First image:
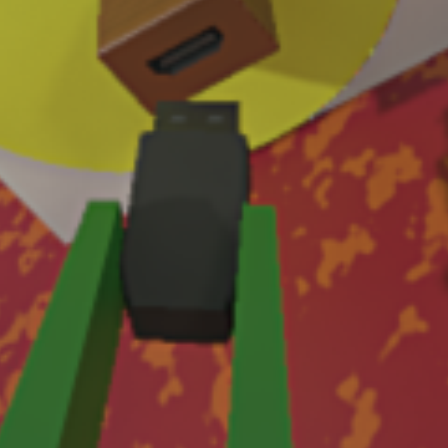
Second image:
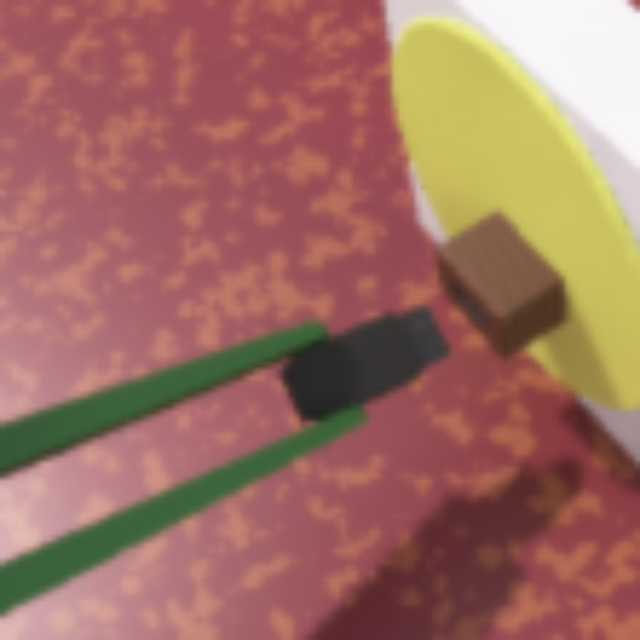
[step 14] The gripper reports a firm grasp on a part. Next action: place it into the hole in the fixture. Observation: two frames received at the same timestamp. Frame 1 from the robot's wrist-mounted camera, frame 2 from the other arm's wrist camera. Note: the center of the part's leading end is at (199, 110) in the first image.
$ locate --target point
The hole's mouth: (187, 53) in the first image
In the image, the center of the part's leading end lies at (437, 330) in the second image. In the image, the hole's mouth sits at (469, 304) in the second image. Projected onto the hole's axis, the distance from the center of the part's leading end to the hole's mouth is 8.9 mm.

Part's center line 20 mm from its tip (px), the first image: (190, 207)
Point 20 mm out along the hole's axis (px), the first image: (193, 144)
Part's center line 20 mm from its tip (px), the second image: (364, 363)
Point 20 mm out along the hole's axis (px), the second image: (400, 347)
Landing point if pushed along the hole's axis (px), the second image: (467, 311)
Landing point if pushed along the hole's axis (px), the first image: (196, 71)
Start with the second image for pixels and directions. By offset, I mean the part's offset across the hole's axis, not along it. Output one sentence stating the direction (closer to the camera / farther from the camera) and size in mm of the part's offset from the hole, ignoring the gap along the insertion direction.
The part is 4.2 mm farther from the camera.
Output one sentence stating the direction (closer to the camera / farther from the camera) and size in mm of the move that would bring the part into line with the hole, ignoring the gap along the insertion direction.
Move it 4.2 mm closer to the camera.
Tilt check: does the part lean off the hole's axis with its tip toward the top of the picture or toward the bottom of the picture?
Down
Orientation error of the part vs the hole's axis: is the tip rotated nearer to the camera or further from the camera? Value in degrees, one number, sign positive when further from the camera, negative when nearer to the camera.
3
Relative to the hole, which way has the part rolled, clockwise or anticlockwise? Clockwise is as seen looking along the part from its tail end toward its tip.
Clockwise
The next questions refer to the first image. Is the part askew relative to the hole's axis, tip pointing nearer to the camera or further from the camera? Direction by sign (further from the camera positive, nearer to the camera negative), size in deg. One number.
3
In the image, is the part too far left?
No
